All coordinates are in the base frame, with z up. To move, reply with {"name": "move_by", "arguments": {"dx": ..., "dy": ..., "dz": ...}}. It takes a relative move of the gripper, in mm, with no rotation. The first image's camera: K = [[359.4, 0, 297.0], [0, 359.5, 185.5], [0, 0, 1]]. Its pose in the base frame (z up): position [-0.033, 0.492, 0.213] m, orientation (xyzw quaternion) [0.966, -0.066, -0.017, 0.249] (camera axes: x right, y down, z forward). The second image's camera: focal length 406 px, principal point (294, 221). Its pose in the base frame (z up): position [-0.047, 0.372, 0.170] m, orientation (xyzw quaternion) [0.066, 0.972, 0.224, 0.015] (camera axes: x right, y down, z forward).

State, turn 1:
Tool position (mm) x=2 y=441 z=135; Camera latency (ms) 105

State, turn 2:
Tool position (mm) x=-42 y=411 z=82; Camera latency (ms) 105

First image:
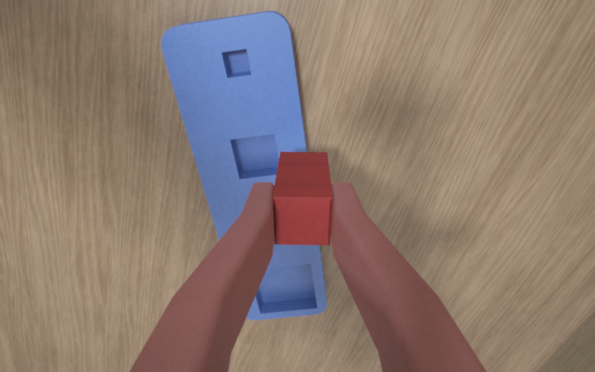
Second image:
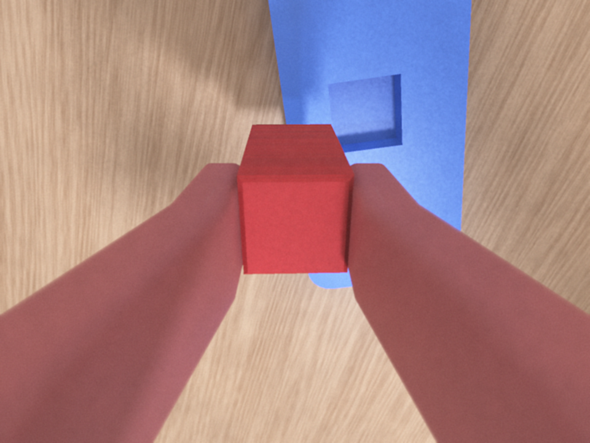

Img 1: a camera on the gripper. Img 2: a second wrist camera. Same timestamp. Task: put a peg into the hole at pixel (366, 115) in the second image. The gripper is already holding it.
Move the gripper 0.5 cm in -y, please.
{"name": "move_by", "arguments": {"dx": 0, "dy": -5, "dz": 0}}
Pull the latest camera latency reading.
105 ms
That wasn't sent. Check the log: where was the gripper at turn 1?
x=2 y=441 z=135
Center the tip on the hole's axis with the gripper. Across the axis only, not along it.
{"name": "move_by", "arguments": {"dx": -29, "dy": -3, "dz": 0}}
